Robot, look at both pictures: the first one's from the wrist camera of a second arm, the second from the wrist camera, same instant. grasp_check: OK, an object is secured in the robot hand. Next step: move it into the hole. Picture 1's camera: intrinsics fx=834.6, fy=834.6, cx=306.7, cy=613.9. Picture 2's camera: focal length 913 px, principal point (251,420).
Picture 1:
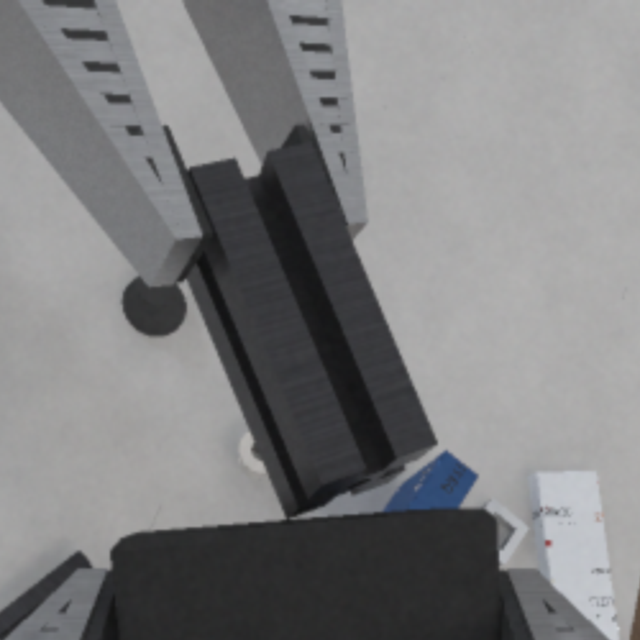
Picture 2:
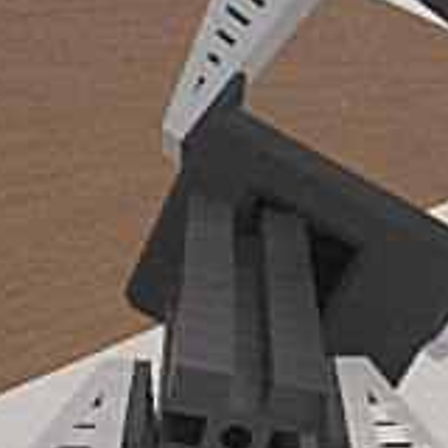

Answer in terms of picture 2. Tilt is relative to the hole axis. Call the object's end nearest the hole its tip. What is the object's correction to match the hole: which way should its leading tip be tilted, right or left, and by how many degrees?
Right, 10 degrees

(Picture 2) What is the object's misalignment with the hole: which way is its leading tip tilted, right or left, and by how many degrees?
Left, 10 degrees

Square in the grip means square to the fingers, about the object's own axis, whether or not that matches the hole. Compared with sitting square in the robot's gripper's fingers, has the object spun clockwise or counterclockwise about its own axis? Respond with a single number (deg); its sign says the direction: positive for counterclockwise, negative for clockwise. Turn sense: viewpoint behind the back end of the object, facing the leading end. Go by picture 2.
-14

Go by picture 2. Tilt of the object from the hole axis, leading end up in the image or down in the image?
Up

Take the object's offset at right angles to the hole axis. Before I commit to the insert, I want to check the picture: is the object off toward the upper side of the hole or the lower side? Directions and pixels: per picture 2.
It's off toward the upper side in the picture.

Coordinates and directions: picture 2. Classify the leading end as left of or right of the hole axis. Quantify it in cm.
0.8 cm left

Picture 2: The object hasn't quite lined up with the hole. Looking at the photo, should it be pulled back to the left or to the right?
It should be pulled back to the right.

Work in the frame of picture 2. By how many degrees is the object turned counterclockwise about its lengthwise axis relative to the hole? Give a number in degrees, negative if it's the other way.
+12
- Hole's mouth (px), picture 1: (308,520)
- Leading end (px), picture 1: (358,483)
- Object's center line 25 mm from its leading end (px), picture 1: (298,339)
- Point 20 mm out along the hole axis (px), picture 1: (298,390)
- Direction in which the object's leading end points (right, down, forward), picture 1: [0.38, 0.92, -0.03]
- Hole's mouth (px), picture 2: (280,273)
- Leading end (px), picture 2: (234,256)
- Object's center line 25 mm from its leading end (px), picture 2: (235,334)
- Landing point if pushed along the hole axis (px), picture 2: (239,251)
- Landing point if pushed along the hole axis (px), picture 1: (361,515)
